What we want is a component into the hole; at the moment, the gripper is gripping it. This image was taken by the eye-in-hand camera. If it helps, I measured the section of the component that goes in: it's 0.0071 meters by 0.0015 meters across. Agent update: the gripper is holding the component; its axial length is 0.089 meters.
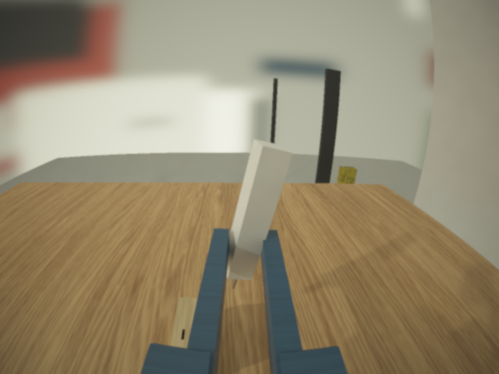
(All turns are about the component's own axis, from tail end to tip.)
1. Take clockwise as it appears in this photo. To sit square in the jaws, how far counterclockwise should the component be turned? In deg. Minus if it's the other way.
-10.9

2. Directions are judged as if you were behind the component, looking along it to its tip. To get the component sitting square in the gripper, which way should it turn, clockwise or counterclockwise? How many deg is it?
Clockwise, 10.9°

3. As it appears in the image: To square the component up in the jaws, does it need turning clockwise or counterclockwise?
Clockwise
